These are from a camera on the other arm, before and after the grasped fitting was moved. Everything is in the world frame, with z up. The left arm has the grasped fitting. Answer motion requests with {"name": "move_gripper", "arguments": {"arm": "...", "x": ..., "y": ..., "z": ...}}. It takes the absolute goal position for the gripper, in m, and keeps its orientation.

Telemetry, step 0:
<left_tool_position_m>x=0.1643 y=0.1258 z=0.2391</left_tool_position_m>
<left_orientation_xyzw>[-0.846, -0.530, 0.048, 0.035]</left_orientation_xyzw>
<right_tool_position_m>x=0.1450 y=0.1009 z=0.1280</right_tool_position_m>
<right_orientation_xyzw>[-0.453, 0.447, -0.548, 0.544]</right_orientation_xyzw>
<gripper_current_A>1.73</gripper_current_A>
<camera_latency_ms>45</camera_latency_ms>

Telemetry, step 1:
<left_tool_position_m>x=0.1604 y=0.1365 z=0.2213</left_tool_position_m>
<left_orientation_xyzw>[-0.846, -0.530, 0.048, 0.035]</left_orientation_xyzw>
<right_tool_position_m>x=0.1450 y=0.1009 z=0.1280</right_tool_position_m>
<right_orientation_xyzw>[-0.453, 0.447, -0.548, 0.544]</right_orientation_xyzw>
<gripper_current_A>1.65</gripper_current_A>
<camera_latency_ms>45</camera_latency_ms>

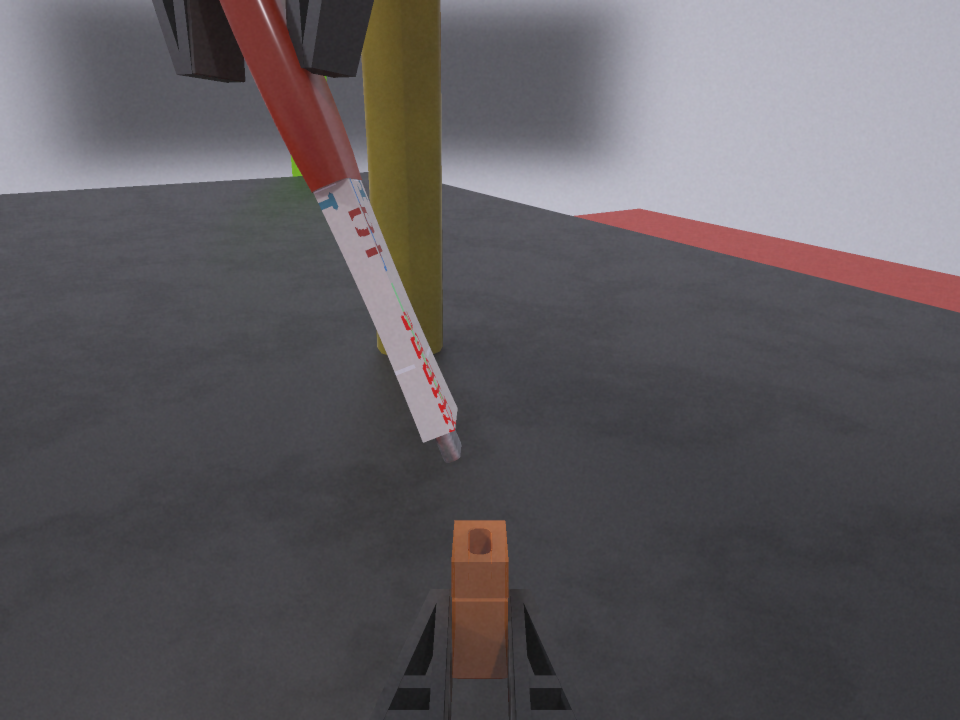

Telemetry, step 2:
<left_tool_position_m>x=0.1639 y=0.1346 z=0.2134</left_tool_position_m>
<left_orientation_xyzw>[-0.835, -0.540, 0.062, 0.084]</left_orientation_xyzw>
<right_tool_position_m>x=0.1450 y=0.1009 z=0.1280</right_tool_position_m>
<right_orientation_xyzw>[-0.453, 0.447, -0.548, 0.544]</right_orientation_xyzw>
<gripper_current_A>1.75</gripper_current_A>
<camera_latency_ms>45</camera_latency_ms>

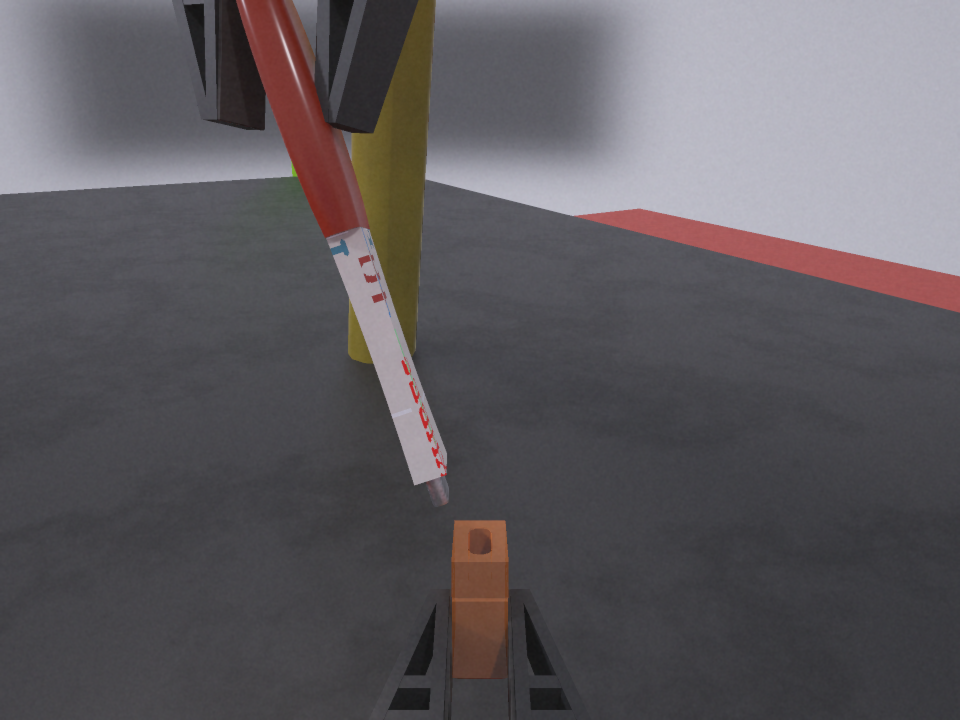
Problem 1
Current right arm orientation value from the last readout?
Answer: [-0.453, 0.447, -0.548, 0.544]

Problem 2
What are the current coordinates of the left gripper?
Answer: x=0.1639 y=0.1346 z=0.2134
